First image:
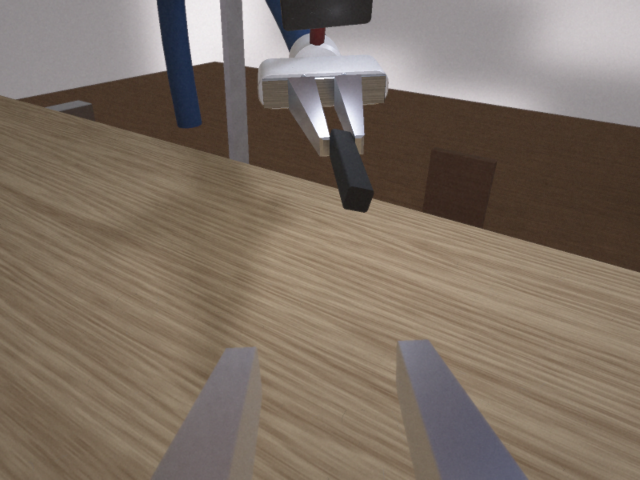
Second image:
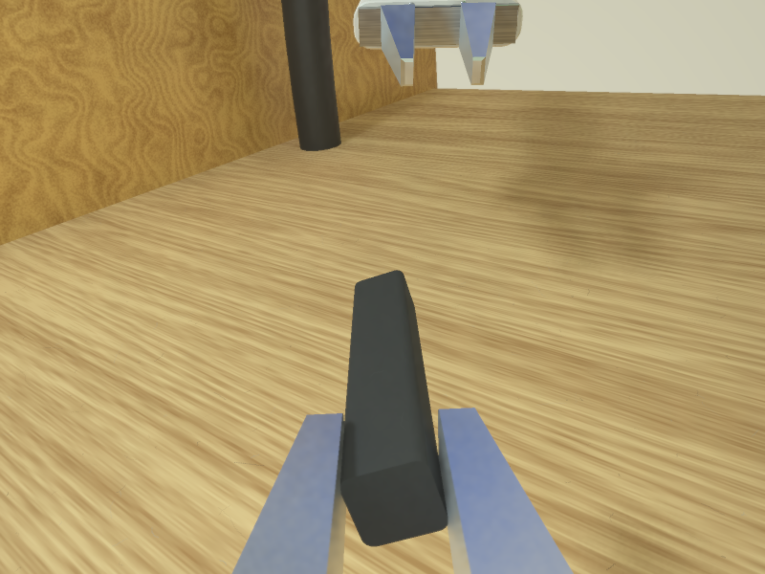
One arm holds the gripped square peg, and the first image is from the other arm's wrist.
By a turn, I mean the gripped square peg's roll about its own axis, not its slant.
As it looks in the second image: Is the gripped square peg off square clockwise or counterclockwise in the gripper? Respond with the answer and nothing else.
counterclockwise
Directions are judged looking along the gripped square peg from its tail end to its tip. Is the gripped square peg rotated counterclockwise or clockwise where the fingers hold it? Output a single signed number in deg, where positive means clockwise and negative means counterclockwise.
-15
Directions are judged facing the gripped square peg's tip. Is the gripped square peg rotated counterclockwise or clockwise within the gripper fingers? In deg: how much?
15° clockwise
